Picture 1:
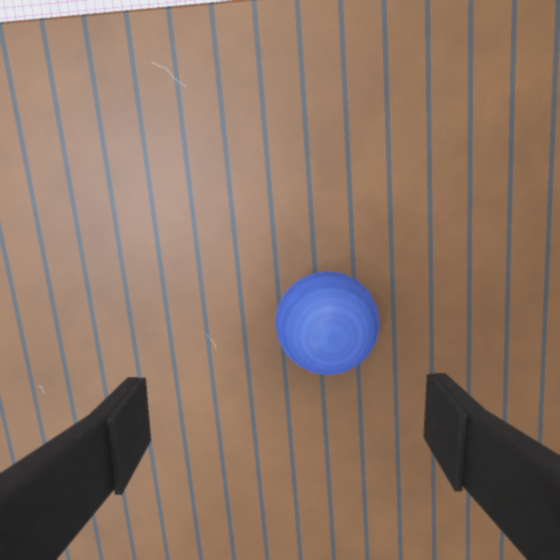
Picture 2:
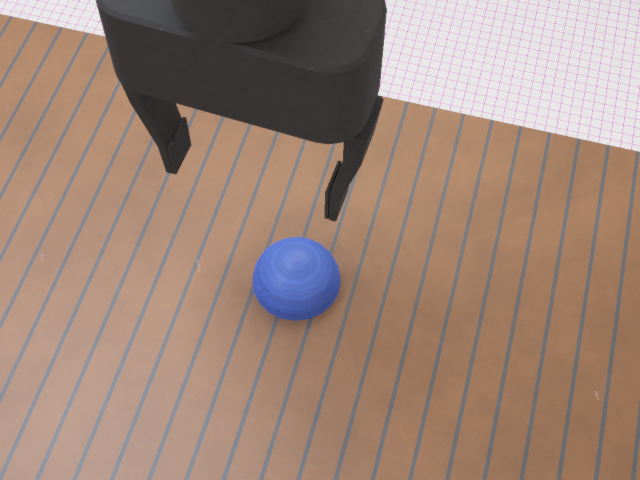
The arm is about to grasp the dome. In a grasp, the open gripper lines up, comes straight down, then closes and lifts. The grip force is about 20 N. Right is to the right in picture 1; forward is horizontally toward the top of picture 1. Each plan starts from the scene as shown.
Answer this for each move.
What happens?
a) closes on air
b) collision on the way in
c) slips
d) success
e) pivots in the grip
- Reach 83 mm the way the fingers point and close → b
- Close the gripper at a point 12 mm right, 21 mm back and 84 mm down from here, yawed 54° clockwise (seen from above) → c
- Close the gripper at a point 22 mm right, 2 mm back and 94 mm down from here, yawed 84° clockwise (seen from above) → d
